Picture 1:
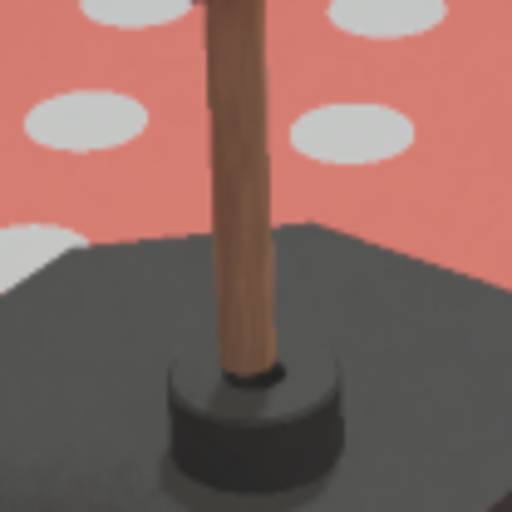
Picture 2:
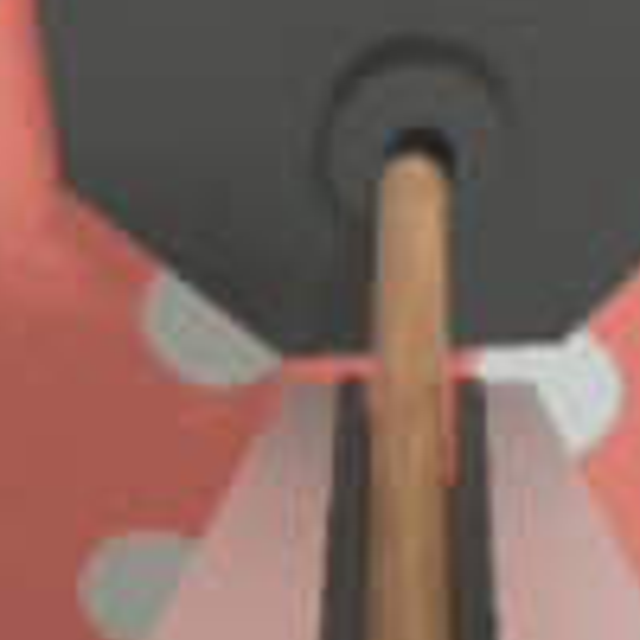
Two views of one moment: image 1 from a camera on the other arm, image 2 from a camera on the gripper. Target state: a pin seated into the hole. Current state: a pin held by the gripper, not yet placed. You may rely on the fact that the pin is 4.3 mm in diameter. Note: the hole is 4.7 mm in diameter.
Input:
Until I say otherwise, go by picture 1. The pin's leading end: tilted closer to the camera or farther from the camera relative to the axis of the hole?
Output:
farther
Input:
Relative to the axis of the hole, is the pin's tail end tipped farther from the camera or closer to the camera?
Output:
closer
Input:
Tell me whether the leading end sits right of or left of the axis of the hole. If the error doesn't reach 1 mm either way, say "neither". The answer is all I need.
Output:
neither
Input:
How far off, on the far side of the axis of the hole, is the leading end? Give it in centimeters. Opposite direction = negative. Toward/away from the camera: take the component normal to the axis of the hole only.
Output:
-0.1
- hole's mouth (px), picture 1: x=254, y=372
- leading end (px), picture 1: x=246, y=357
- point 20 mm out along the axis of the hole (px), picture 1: x=244, y=138
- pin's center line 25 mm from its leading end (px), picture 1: x=236, y=66
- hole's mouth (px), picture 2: x=420, y=159
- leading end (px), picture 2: x=411, y=185
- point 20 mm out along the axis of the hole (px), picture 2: x=419, y=283
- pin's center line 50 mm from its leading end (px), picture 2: x=408, y=636
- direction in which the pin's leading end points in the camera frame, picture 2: [0.01, -0.51, 0.86]
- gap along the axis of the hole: 0.2 cm
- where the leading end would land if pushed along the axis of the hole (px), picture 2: x=411, y=174
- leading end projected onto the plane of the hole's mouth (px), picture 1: x=247, y=380
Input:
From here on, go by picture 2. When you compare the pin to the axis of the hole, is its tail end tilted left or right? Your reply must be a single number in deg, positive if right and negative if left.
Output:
0
